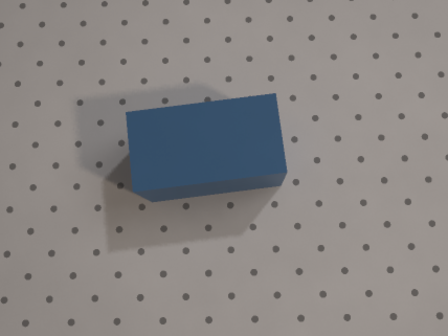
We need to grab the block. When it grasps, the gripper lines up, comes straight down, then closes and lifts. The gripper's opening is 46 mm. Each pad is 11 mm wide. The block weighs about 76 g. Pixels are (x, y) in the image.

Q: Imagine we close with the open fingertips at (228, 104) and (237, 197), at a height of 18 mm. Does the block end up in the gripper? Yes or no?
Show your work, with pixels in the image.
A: Way in: clear.
The fingers overlap it by 16 mm from their tips.
Width at the pads: 36 mm
Once gripped, the pads press on it head-on.
Weight: about 76 g
Center of mass: (209, 151), 11 mm horizontally from the middle of where it's gripped
The pads can hold that.
Answer: Yes
